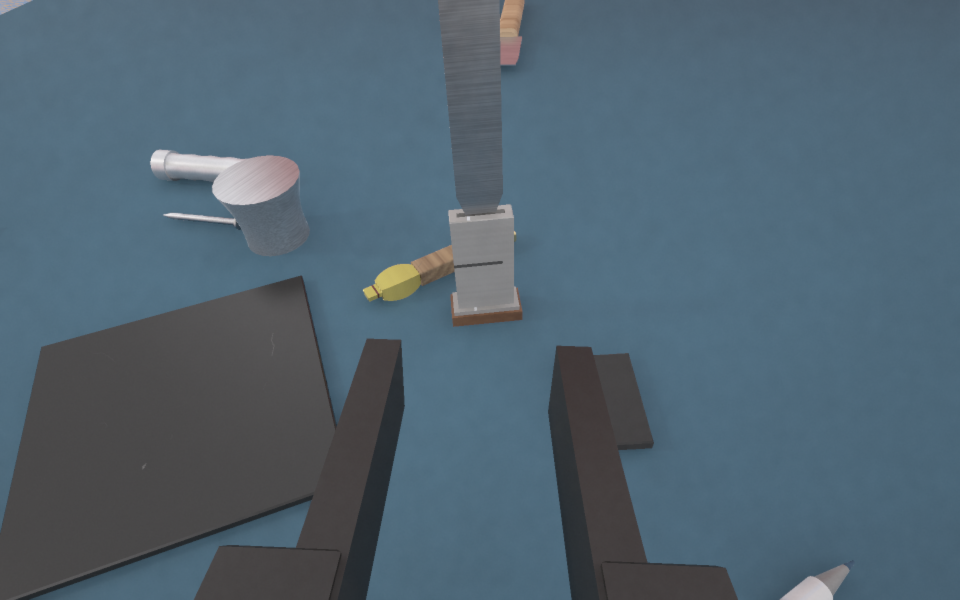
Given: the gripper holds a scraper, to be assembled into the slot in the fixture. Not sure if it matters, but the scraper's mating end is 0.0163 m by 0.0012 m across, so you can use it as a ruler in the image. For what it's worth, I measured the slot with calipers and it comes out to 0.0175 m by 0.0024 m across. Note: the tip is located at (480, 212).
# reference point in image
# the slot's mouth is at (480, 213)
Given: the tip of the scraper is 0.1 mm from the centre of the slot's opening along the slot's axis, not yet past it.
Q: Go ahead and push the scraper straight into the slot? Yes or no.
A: Yes. It's lined up and straight, so guide it straight in.
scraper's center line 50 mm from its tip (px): (472, 74)
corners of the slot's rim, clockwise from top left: (456, 213), (504, 208), (505, 212), (456, 217)
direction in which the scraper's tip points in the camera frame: [0.06, 0.67, 0.74]
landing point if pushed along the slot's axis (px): (480, 213)
